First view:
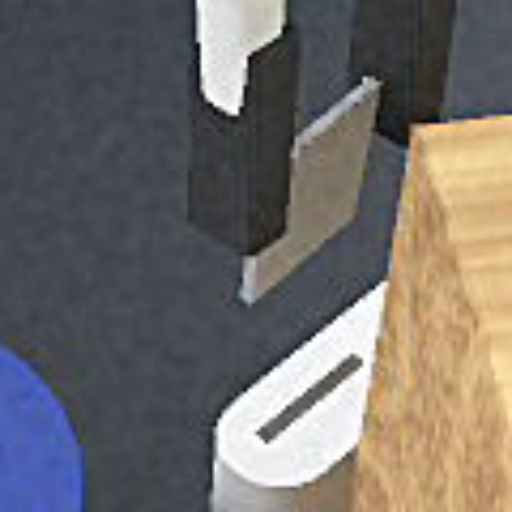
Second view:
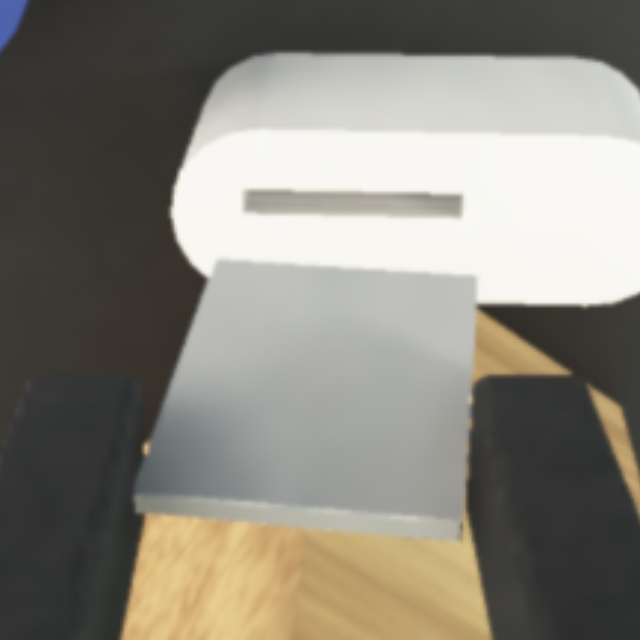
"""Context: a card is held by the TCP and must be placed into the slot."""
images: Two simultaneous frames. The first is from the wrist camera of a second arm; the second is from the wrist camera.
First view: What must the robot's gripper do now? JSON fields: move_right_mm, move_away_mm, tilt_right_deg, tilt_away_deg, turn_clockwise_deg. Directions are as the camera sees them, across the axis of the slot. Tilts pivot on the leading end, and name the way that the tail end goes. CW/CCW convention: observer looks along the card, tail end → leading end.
{"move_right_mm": 4.9, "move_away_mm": -3.9, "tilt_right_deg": -2, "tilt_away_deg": 7, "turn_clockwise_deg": 0}
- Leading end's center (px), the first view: (297, 257)
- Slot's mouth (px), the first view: (310, 397)
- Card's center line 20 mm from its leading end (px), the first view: (311, 178)
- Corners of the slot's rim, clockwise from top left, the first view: (253, 433), (352, 352), (366, 362), (267, 444)
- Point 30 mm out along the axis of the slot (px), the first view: (326, 276)
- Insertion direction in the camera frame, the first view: [0.01, 0.51, 0.86]
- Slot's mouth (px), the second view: (352, 203)
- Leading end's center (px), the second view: (346, 274)
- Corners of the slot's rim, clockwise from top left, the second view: (241, 188), (464, 193), (463, 219), (242, 214)
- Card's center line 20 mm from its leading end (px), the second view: (317, 413)
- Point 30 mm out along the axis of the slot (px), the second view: (343, 336)
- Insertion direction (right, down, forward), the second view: [0.06, -0.48, 0.87]
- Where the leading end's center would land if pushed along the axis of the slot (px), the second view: (354, 152)
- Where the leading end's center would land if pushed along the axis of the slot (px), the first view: (284, 377)
